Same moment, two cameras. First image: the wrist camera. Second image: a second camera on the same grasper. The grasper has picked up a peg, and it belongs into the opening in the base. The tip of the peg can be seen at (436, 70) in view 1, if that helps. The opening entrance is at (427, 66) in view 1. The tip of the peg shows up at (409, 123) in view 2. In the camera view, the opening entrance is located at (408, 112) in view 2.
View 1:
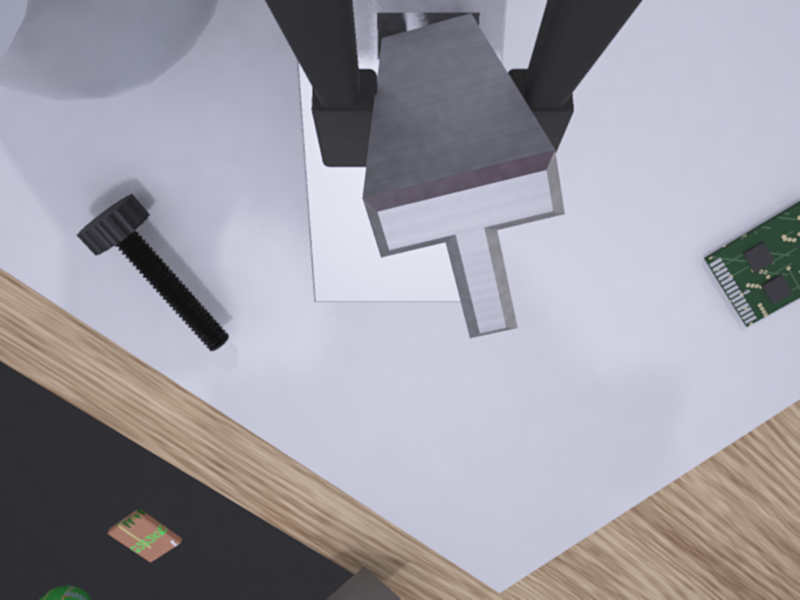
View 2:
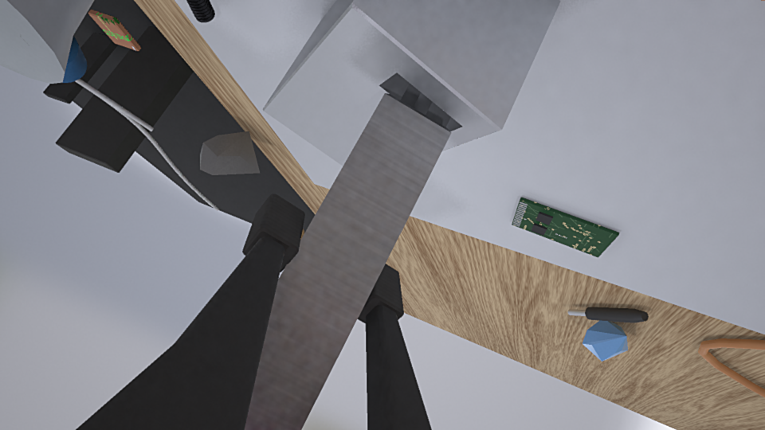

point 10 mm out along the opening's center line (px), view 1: (429, 76)
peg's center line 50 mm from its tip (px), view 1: (452, 148)
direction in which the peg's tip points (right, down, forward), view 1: [0.00, -0.51, 0.86]
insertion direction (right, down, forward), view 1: [0.00, -0.50, 0.87]
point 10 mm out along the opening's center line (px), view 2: (391, 144)
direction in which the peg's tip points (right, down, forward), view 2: [0.44, -0.85, 0.29]
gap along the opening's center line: 2.1 mm
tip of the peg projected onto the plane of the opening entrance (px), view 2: (413, 117)
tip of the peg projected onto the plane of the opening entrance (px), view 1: (435, 68)
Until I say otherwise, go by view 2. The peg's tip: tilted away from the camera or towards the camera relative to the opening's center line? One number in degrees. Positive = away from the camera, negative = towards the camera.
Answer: -1
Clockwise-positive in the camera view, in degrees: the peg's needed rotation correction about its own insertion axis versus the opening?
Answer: 15°
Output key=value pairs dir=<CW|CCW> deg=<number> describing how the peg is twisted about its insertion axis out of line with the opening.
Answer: dir=CCW deg=15
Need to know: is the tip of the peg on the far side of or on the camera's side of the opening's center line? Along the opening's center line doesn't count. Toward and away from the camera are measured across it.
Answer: far side
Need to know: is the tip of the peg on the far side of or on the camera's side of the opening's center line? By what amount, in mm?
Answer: far side, 1.0 mm
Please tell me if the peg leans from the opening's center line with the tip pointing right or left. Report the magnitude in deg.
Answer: 0 deg
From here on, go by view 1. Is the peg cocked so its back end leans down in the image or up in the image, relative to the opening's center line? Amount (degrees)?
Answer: down, 1 deg
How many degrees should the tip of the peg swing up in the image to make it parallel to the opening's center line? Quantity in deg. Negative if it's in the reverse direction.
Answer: -1
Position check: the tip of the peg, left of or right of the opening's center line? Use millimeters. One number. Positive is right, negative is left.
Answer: 1.8
